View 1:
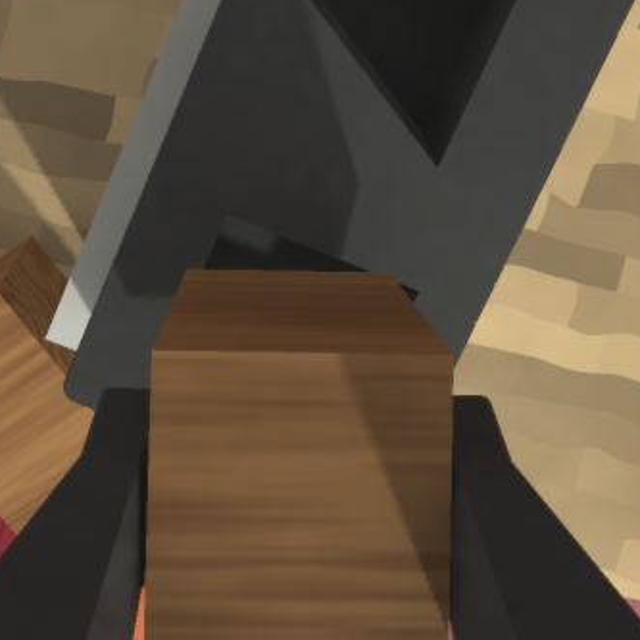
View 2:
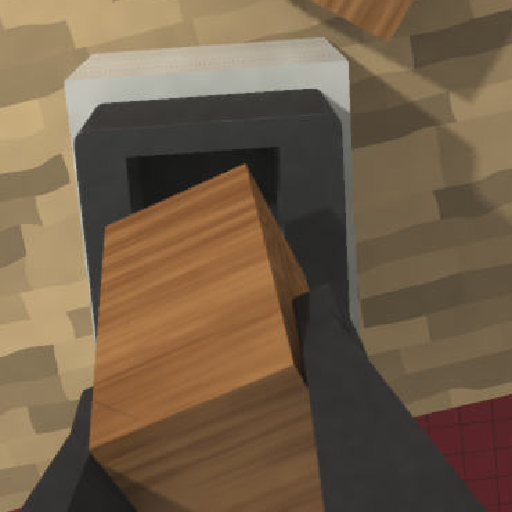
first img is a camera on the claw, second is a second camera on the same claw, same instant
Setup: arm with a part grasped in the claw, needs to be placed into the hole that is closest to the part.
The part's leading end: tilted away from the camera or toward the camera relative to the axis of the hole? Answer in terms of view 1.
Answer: away
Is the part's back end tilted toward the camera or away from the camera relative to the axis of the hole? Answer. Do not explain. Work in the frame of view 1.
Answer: toward
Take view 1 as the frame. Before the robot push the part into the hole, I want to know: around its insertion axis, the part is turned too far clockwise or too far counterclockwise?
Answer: Too far counterclockwise
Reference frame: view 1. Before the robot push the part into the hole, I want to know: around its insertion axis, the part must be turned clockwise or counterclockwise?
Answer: Clockwise
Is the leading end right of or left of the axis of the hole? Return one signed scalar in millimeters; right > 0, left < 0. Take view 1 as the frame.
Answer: +1
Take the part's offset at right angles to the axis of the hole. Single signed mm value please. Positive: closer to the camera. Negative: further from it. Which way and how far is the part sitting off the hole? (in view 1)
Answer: 1
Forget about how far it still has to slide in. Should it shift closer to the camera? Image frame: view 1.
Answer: No
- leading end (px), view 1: (286, 373)
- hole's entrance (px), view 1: (283, 342)
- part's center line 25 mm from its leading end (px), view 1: (290, 414)
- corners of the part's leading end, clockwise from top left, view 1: (186, 269), (389, 272), (385, 478), (181, 476)
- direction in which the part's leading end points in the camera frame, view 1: [-0.03, 0.04, 1.00]
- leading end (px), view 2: (207, 251)
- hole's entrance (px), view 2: (208, 224)
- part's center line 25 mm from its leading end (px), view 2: (216, 321)
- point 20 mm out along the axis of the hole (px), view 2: (207, 255)
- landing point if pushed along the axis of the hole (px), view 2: (208, 229)
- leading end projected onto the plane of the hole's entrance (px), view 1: (286, 336)
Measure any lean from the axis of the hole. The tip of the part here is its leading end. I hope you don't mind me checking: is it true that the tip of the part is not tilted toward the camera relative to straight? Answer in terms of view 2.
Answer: No
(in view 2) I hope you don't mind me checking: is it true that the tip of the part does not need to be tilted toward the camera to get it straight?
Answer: Yes
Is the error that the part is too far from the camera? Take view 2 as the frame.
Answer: Yes
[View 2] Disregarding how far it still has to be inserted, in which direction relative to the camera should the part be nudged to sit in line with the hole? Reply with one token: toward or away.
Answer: toward
